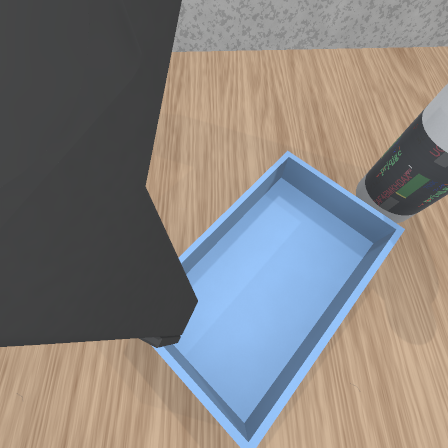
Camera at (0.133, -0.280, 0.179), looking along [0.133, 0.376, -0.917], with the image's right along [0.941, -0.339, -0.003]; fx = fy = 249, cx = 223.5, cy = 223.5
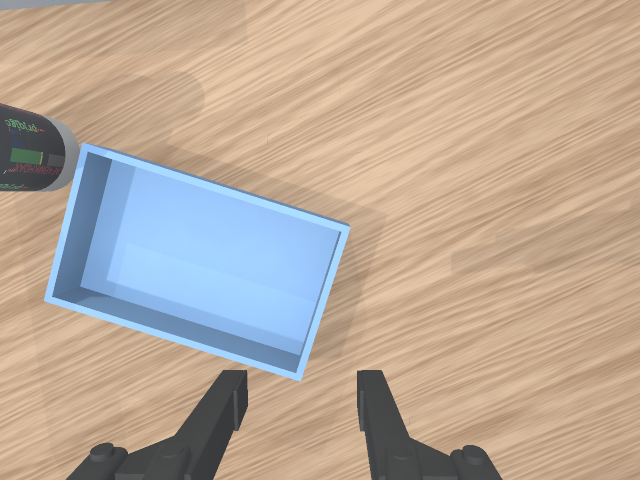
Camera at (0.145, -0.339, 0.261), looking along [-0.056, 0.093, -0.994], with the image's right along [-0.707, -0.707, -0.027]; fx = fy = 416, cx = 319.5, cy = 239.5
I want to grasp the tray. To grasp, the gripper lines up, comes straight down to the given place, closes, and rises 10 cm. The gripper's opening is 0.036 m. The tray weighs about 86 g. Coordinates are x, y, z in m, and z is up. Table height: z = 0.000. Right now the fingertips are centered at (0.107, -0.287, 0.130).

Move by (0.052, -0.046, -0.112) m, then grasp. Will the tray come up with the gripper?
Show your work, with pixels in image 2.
Open fingertips: (277, 185) and (339, 184)
Their height above the table: 0.018 m
Way in: clear.
Between the pads: nothing. They close 0.004 m to the side of it.
Answer: No

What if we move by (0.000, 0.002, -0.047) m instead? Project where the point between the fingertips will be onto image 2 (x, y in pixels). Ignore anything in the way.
(306, 342)

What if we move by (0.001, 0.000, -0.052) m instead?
(309, 334)

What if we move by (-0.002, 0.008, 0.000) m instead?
(289, 409)

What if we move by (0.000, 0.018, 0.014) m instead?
(257, 448)

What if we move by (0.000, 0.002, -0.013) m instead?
(300, 375)

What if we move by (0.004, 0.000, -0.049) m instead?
(302, 330)

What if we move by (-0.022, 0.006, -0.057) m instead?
(335, 372)
